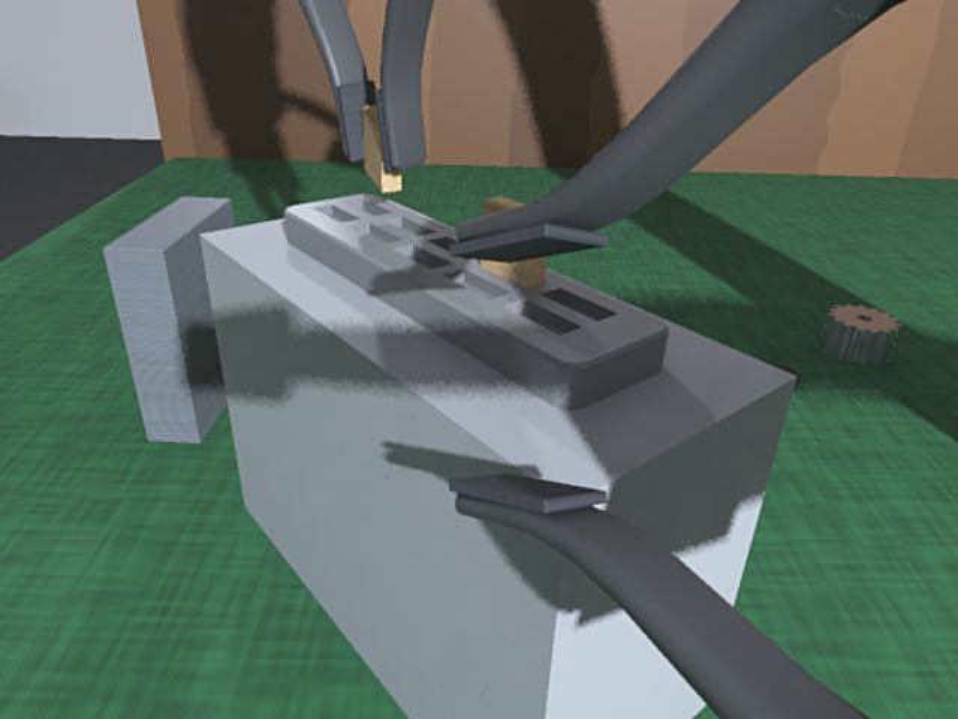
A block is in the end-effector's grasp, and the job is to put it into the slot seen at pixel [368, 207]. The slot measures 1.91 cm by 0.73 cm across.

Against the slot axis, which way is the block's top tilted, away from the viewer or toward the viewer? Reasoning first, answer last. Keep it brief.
If it were straight, the block would be seen about 75° from end-on
It's seen about 65° from end-on
Its top leans 75 - 65 = 10° toward the viewer, so its bottom points away from the viewer
=> toward
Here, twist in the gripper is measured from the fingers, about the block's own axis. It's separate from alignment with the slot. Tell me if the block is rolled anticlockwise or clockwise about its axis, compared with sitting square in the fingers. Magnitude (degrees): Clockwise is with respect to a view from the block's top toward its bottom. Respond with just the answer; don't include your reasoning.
14 degrees clockwise
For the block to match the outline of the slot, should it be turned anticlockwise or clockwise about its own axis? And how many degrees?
14 degrees anticlockwise
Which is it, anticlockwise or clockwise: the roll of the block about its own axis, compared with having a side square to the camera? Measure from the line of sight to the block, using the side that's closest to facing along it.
anticlockwise
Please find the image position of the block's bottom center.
[382, 181]
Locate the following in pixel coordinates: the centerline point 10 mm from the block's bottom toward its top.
[382, 151]
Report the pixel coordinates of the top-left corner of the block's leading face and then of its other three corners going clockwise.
[368, 172], [380, 170], [397, 191], [384, 193]
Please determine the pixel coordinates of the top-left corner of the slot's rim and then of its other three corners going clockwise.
[344, 202], [362, 198], [393, 212], [374, 216]
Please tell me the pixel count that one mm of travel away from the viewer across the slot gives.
0.9
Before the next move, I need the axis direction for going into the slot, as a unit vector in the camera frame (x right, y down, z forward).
[-0.03, 0.88, 0.48]
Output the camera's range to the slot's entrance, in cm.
24.1 cm
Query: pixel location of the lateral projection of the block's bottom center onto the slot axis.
[367, 178]
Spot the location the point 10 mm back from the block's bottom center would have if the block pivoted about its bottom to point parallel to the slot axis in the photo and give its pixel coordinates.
[381, 149]
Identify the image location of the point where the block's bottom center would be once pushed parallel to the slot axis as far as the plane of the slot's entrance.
[383, 210]
